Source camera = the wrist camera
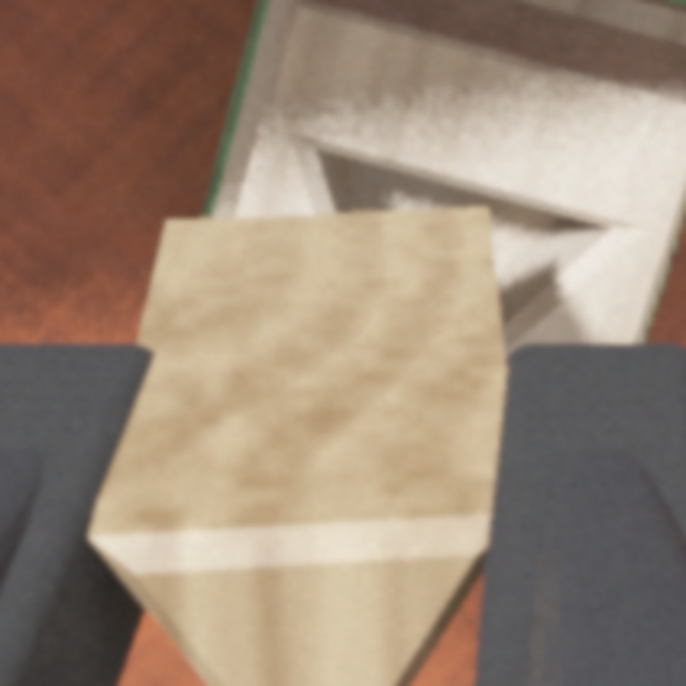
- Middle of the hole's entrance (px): (440, 274)
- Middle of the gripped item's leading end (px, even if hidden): (333, 287)
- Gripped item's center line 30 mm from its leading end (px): (312, 635)
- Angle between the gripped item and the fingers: 6 degrees
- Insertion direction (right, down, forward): [0.00, -0.26, 0.97]
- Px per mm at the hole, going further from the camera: 15.8
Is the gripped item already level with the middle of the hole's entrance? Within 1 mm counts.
No
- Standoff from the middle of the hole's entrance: 4.9 mm
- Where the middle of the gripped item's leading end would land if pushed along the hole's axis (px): (343, 249)
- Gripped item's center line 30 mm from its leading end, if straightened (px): (239, 618)
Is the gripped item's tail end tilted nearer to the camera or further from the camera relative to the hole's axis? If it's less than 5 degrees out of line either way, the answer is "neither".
neither
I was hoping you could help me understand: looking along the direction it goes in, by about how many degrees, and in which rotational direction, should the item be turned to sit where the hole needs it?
16° clockwise
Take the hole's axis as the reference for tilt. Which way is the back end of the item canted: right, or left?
It's canted right.
